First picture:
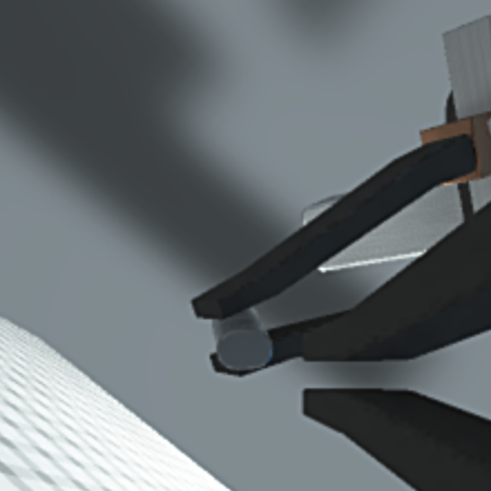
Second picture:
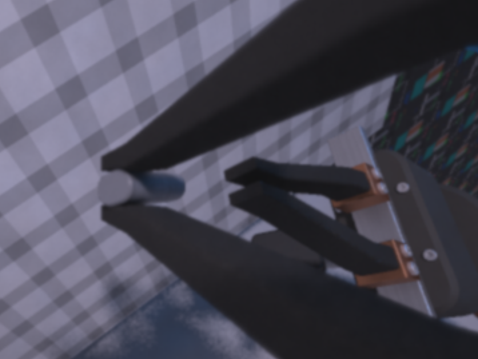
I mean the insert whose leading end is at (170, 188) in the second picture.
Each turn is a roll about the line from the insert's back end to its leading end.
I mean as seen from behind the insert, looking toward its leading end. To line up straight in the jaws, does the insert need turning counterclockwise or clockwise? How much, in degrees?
15° clockwise

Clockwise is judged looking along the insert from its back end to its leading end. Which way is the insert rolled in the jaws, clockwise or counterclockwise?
Counterclockwise

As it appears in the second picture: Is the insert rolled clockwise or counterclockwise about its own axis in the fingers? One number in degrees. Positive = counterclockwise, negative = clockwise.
15
